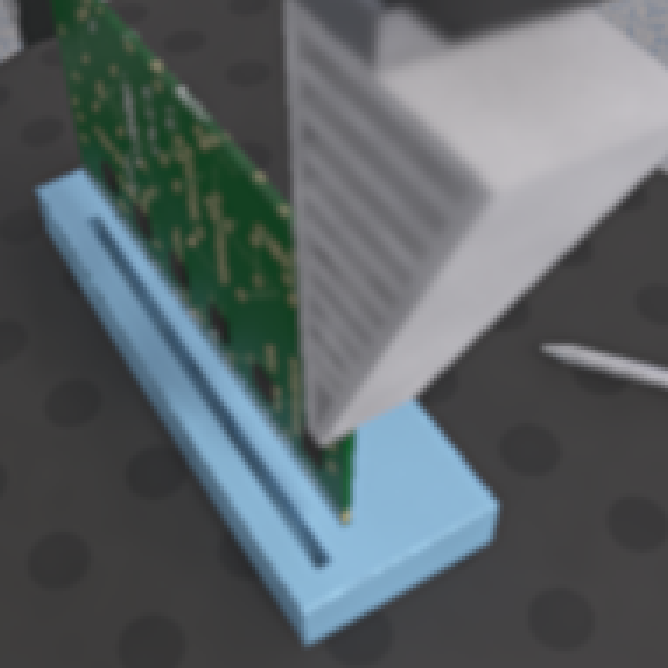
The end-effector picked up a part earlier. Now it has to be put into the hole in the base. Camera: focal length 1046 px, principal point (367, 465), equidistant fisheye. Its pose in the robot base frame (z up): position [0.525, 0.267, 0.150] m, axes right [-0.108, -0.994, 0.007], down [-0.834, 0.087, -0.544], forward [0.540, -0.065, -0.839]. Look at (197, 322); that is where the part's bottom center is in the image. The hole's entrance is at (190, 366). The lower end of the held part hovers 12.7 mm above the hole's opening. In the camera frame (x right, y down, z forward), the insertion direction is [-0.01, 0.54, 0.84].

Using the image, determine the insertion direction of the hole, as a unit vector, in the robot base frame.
[0.00, 0.00, -1.00]
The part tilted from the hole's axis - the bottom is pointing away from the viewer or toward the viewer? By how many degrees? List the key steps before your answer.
If it were straight, the part would be seen about 42° from end-on
It's seen about 40° from end-on
Its top leans 42 - 40 = 2° toward the viewer, so its bottom points away from the viewer
Answer: 2 deg away
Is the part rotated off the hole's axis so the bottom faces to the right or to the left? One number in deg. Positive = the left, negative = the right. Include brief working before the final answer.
Bottom at (197, 322)
50 mm back along its center line: (170, 98)
If it were straight, that would be at (157, 95)
The difference has a component of 11.5 px to the right
At about 7.06 px/mm, that's 11.5 / 7.06 = 1.6 mm
Its top leans asin(1.6 / 50) = 2° that way, so its bottom points to the left
Answer: 2
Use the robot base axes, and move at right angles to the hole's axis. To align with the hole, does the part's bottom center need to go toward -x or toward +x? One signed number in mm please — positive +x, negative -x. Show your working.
Move to the right ≈ -2.7 mm, along [0.14, -0.99, 0.00]
Move away from the viewer ≈ 0.9 mm, along [0.99, 0.14, 0.00]
x: -2.7 × 0.14 + 0.9 × 0.99 = 0.5 mm
Answer: 0.5
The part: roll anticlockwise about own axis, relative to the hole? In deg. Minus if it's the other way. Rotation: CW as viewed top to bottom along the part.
2
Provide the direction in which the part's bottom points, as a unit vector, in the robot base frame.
[0.02, 0.04, -1.00]
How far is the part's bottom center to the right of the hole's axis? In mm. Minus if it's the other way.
2.7
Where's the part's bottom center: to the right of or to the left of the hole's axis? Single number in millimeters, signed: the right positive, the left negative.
2.7
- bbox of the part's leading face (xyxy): [88, 177, 342, 516]
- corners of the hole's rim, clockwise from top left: (87, 223), (100, 217), (329, 556), (313, 565)
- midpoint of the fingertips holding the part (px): (176, 183)
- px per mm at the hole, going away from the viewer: 4.1
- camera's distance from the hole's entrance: 19.6 cm
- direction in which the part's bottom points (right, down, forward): [-0.04, 0.53, 0.85]
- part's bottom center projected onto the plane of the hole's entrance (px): (205, 367)
